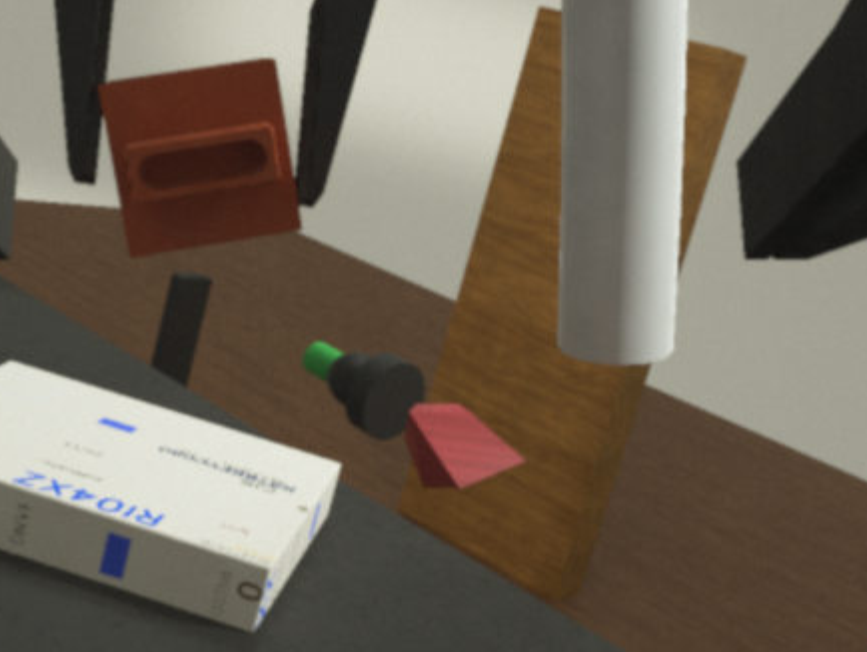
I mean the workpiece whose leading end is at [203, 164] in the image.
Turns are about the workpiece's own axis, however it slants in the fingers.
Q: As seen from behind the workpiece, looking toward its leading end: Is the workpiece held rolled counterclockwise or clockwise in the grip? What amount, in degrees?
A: 15° clockwise
